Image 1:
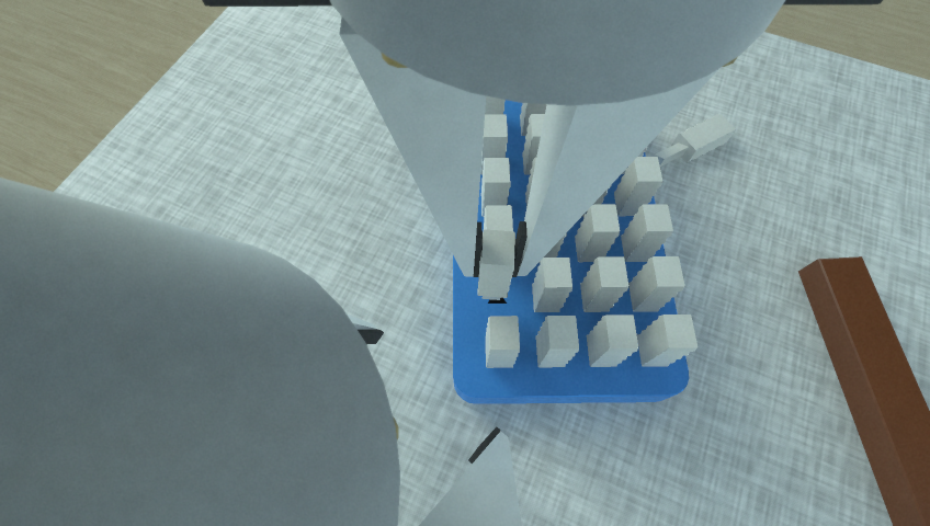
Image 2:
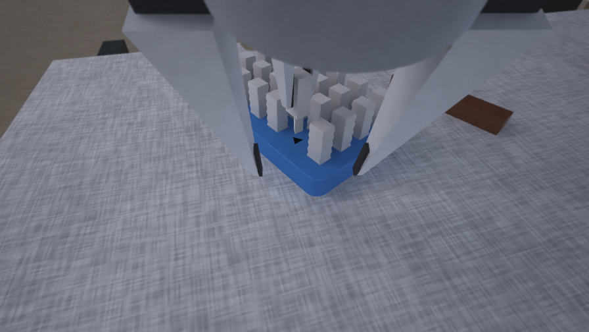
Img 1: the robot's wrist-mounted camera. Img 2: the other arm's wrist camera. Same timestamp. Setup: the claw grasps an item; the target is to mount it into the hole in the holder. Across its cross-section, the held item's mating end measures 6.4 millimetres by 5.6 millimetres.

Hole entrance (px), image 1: (497, 298)
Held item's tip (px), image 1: (491, 294)
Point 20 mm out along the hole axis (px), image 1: (500, 278)
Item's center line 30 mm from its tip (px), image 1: (496, 260)
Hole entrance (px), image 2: (297, 140)
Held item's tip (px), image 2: (297, 130)
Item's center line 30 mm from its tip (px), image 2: (298, 88)
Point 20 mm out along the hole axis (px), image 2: (298, 115)
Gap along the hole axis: 11 mm
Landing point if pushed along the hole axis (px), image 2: (296, 144)
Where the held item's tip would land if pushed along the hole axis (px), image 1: (489, 305)
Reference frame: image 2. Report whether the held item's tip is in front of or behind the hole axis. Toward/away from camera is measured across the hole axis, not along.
In front
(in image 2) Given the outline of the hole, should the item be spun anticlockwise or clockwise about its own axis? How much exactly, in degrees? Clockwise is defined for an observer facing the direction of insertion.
Anticlockwise, 5°
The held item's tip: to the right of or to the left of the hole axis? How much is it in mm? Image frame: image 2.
0 mm
